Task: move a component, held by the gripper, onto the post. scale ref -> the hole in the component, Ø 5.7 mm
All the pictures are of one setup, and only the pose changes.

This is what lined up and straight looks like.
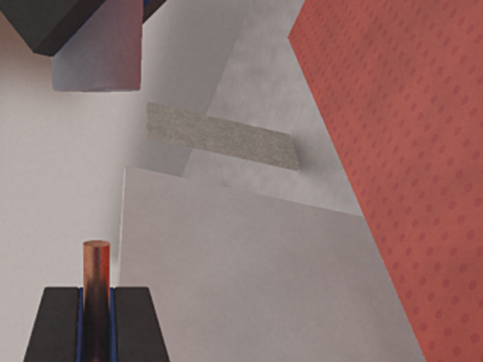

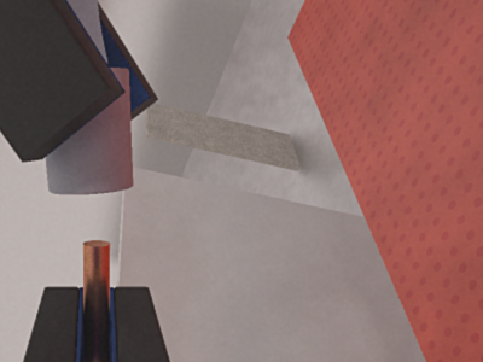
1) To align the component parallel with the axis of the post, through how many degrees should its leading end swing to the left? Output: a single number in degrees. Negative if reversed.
+4
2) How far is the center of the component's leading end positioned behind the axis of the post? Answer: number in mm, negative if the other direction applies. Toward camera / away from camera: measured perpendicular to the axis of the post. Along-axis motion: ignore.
-2
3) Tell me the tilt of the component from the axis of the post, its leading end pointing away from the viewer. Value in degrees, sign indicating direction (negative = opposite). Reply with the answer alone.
-1
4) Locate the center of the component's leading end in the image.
(90, 188)
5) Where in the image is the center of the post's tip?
(96, 243)
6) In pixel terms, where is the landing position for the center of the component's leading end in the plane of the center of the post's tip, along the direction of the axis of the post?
(91, 246)

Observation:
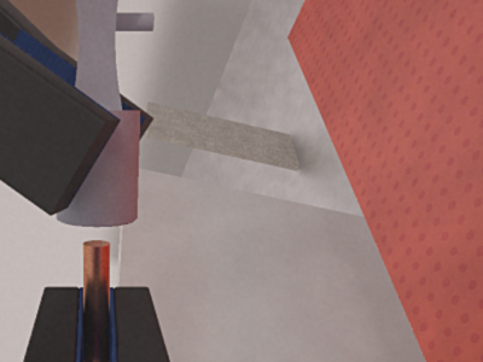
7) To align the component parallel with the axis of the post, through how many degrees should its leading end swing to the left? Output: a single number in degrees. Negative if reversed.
0
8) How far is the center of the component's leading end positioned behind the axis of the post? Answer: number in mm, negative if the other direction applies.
0
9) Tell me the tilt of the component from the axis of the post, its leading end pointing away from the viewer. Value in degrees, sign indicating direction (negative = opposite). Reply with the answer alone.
0
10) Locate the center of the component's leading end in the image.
(96, 218)
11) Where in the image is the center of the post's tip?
(96, 243)
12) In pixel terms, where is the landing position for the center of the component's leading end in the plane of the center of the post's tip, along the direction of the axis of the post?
(96, 243)

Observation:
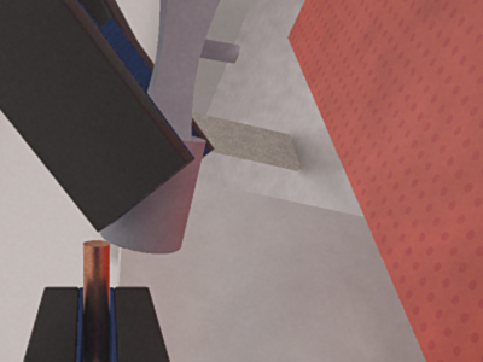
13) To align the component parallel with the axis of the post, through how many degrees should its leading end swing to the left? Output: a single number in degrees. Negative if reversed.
-9
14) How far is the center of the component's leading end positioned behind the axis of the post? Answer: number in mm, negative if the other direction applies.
-3
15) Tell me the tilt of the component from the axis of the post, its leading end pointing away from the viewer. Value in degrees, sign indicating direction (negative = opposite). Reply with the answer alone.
+3
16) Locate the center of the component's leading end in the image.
(140, 239)
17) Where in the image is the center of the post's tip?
(96, 243)
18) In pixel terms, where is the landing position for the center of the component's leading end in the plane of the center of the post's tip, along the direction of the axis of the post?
(139, 247)
